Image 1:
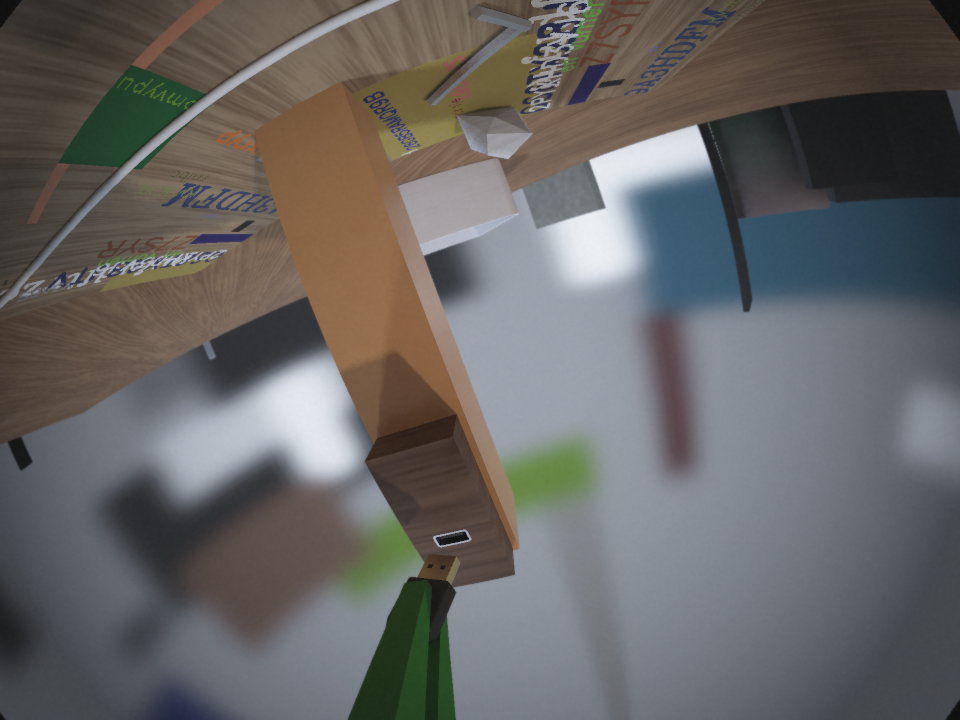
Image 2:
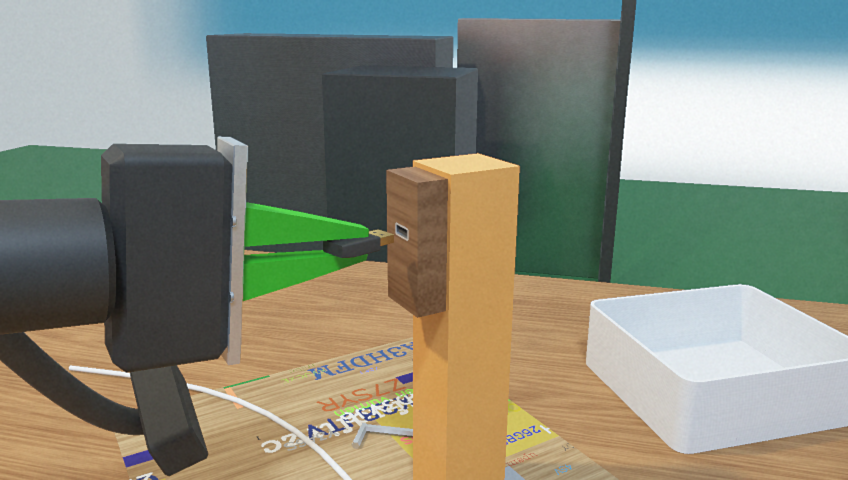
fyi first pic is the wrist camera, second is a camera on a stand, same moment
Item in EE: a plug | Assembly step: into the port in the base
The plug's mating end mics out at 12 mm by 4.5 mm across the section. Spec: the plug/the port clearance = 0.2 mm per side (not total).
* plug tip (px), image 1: (444, 558)
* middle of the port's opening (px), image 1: (452, 538)
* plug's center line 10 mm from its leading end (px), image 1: (434, 579)
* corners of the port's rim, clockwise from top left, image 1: (434, 537), (465, 530), (469, 539), (439, 545)
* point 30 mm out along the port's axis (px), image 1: (446, 598)
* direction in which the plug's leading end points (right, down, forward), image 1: [0.30, -0.44, 0.85]
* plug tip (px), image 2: (386, 236)
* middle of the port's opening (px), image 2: (401, 231)
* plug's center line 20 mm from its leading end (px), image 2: (357, 242)
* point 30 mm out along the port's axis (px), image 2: (349, 240)
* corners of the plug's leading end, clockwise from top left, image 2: (377, 229), (394, 234), (394, 242), (377, 237)
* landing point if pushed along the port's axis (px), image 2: (403, 233)
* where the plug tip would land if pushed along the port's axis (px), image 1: (446, 539)
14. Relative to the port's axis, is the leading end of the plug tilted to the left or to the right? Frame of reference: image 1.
right
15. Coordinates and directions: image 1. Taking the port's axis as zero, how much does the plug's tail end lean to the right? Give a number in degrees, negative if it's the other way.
-15
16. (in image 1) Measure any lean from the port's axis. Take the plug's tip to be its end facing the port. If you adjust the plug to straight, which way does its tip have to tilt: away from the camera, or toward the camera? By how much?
Away from the camera, 11 degrees
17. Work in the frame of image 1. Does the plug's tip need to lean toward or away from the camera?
It needs to lean away from the camera.
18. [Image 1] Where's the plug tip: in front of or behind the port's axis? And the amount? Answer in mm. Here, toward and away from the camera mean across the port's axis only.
0.8 mm behind
